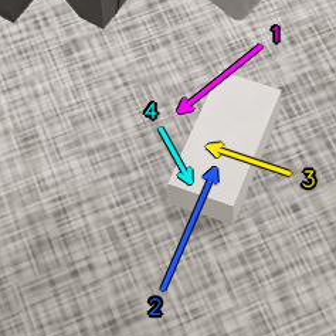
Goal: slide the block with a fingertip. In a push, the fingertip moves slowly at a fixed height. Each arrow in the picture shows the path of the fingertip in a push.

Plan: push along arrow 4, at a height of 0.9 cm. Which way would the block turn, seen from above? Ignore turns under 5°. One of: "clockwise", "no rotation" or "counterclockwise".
counterclockwise
